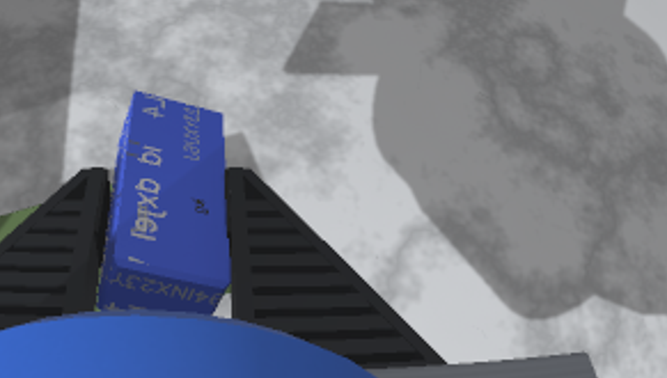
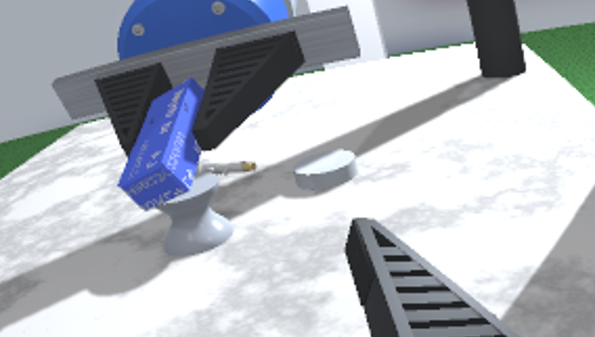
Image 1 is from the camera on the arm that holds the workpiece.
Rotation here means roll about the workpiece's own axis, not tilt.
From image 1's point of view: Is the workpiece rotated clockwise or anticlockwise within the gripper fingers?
Clockwise

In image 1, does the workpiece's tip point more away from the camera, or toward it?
Away

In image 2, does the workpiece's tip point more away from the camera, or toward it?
Toward

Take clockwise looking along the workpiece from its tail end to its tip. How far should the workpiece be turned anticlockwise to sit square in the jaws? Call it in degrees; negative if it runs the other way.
17.8

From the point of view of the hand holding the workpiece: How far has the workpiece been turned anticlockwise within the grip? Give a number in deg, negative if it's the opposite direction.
-17.8

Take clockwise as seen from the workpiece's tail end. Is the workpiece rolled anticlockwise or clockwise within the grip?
Clockwise
